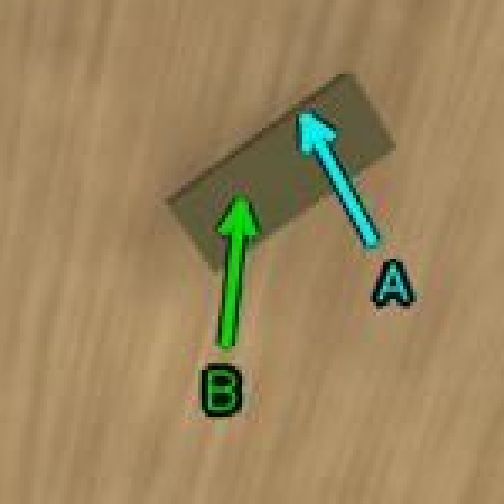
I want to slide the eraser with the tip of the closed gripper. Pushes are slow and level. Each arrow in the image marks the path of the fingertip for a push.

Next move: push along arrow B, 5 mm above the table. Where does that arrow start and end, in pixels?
From [225, 343] to [241, 204]

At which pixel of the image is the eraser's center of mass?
[277, 174]

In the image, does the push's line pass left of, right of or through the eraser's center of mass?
Left of it

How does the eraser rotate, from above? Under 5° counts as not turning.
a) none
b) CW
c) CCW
b
